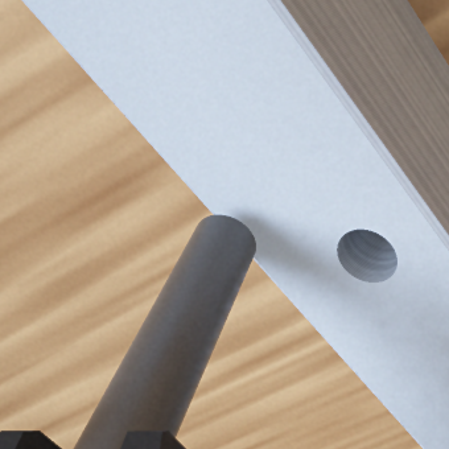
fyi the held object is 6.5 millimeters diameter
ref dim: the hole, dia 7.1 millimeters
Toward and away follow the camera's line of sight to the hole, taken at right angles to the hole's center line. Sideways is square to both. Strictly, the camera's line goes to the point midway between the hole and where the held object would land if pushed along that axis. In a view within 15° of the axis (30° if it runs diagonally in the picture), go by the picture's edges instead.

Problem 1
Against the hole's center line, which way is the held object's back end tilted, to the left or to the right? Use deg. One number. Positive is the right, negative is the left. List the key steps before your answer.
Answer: Leading end at (226, 239)
30 mm back along its center line: (149, 396)
If it were straight, that would be at (109, 399)
The difference has a component of 33.8 px to the right
At about 12.66 px/mm, that's 33.8 / 12.66 = 2.7 mm
Its back end leans asin(2.7 / 30) = 5° that way, so its leading end points to the left
Answer: 5

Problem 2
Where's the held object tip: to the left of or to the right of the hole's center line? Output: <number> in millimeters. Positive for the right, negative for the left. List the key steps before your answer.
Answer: Leading end at (226, 239), hole at (367, 256)
Gap along the axis ≈ 3.2 mm
Pushed straight in, it lands at (236, 226)
Its miss has a component of 127.8 px to the left
Scale that way ≈ 9.34 px/mm
Offset = 127.8 / 9.34 = 13.7 mm
Answer: -13.7

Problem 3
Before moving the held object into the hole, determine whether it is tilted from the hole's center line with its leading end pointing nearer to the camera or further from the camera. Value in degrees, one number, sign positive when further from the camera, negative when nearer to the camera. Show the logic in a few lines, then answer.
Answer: If it were straight, the held object would be seen about 37° from end-on
It's seen about 32° from end-on
Its back end leans 37 - 32 = 5° nearer to the camera, so its leading end points further from the camera
Answer: 5
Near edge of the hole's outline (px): (381, 235)
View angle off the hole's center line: 33 degrees
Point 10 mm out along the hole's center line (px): (346, 300)
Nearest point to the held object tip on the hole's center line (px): (360, 269)
